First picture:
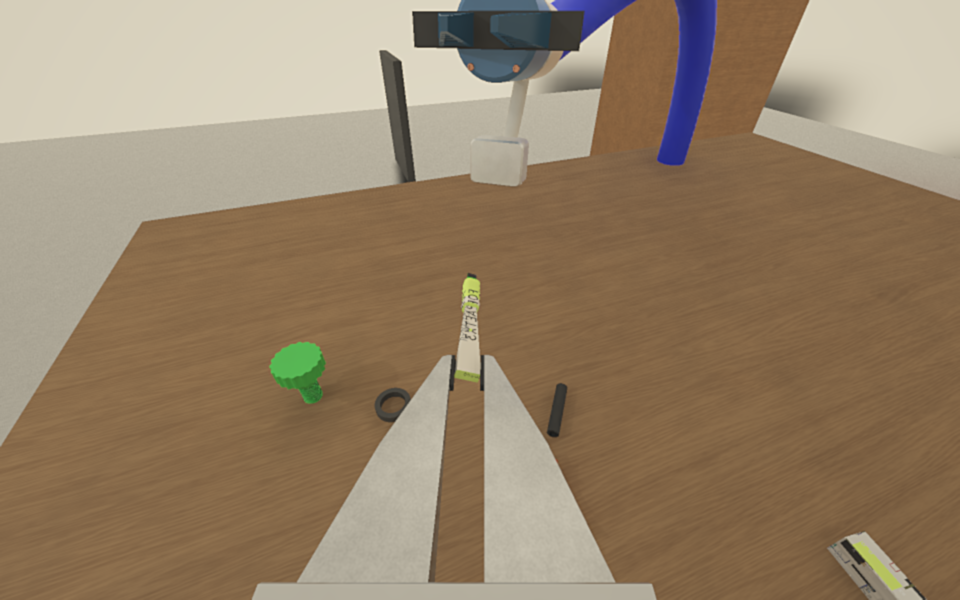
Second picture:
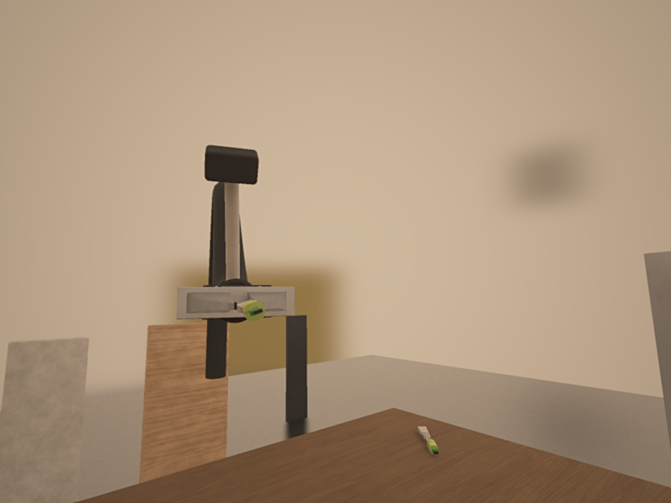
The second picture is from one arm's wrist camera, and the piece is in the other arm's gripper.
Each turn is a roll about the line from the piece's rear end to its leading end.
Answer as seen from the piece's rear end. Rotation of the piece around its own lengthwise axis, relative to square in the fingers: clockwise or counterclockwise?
Clockwise

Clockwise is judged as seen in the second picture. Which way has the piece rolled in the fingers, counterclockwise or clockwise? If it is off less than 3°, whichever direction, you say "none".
Counterclockwise

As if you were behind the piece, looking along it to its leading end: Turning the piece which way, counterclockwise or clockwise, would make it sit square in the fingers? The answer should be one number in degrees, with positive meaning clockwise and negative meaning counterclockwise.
-18

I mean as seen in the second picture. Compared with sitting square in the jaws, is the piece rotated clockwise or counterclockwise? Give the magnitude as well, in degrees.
18° counterclockwise
